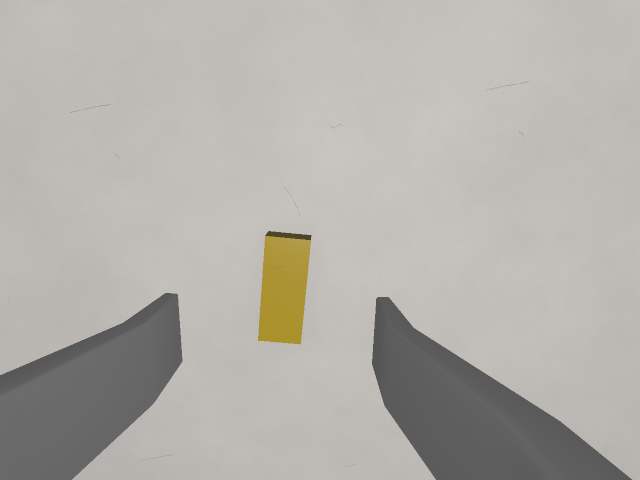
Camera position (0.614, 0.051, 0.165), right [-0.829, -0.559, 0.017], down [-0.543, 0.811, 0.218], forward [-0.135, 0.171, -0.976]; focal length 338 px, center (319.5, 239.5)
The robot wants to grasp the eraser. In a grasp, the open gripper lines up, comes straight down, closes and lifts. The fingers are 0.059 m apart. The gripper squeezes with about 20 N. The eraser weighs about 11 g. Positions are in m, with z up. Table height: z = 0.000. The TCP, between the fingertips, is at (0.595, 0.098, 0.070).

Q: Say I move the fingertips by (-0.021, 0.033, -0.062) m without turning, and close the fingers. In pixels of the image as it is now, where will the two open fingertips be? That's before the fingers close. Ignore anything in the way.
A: (233, 342) and (349, 344)

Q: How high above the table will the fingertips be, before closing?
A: 0.008 m

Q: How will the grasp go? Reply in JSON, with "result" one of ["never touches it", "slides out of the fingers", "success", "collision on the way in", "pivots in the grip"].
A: {"result": "success"}

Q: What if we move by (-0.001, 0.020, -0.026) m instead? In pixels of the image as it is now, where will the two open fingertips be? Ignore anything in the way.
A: (184, 337) and (335, 339)

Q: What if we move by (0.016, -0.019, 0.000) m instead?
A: (164, 251) and (368, 255)

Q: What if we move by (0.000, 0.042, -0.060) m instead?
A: (186, 335) and (304, 337)

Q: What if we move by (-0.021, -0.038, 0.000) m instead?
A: (307, 265) and (506, 269)

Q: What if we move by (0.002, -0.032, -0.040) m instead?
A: (251, 218) and (398, 222)

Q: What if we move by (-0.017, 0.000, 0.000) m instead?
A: (228, 356) and (417, 359)

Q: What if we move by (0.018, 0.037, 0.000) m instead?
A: (72, 390) and (260, 392)

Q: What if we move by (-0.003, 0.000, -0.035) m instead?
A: (219, 291) and (364, 293)
